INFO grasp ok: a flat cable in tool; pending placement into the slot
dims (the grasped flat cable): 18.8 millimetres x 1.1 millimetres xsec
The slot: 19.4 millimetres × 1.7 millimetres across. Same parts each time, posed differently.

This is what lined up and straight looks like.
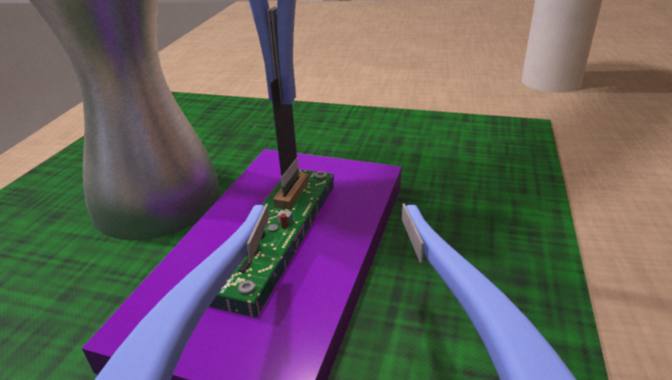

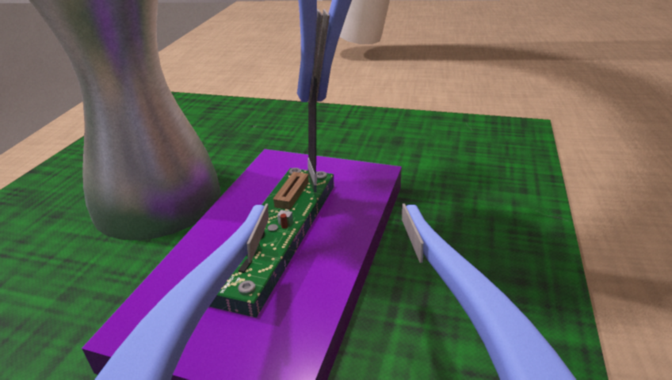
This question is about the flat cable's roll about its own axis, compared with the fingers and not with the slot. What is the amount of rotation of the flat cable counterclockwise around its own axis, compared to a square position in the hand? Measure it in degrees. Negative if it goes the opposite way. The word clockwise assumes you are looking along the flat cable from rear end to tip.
-7.7
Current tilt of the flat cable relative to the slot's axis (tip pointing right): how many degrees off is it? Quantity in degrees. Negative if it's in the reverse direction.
-4.0
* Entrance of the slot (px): [291, 185]
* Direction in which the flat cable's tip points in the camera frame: [-0.02, 0.87, 0.49]

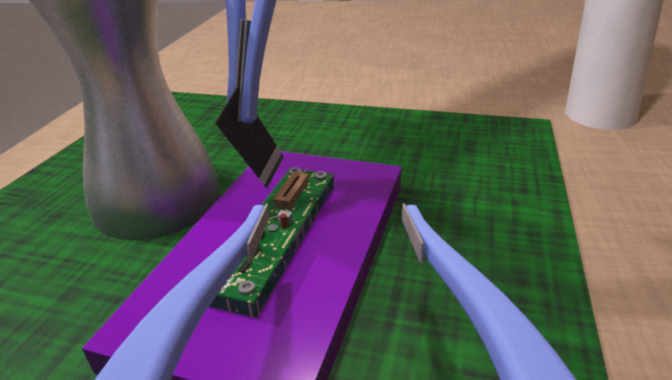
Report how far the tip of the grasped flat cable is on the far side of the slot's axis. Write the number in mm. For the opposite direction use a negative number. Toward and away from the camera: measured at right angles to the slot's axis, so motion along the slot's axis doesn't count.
3.9
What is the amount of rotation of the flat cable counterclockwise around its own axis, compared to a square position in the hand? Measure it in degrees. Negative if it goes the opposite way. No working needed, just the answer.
-2.2
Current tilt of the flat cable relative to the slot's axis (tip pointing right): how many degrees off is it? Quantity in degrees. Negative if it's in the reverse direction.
15.7
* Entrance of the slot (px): [291, 185]
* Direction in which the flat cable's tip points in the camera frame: [0.23, 0.45, 0.86]
